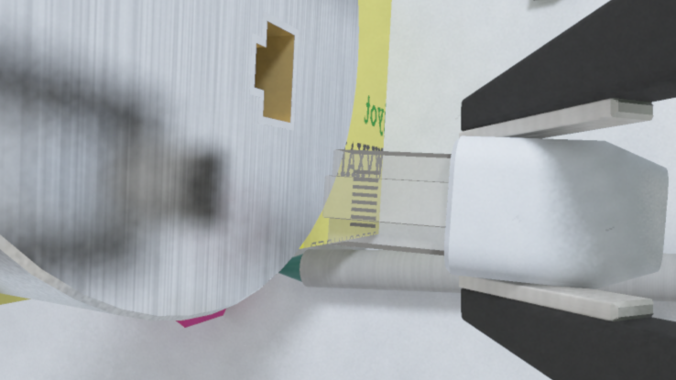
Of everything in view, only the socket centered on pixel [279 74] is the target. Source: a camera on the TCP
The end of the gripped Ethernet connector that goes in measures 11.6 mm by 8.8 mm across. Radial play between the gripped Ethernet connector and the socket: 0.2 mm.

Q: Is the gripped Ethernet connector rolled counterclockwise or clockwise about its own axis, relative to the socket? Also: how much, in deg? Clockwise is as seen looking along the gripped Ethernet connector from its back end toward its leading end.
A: Clockwise, 2°

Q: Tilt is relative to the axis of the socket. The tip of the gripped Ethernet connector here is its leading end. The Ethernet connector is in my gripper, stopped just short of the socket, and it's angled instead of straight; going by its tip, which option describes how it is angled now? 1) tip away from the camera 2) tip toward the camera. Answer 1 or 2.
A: 2

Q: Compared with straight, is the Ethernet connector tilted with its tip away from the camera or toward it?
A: It's tilted with its tip toward the camera.

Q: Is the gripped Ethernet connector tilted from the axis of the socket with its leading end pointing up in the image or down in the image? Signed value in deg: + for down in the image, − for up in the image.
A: -1

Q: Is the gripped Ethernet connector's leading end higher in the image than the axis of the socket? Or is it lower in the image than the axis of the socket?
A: Lower

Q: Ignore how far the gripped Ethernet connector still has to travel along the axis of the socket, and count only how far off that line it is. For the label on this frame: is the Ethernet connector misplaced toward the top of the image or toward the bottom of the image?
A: Bottom

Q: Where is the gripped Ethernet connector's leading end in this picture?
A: (339, 197)

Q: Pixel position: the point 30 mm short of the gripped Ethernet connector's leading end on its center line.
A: (592, 214)

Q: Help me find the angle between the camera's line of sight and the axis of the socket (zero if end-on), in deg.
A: 59°

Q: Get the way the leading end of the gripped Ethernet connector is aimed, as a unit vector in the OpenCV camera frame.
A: [-0.95, -0.07, 0.31]

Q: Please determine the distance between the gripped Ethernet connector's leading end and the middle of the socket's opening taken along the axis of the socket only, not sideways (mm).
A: 10.0 mm

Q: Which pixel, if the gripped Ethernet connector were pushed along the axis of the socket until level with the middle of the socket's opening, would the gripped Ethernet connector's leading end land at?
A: (271, 192)

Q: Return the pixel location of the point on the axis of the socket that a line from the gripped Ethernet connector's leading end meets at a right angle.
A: (347, 72)
